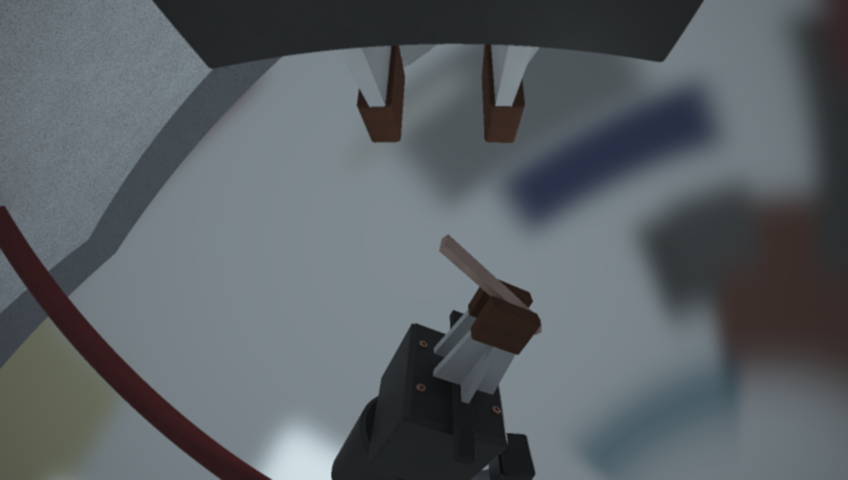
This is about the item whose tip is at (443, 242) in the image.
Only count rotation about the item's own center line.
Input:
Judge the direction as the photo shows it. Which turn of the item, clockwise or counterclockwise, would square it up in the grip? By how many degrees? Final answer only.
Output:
14 deg counterclockwise
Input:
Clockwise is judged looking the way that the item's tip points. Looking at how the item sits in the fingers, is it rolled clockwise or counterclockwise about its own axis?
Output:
Counterclockwise
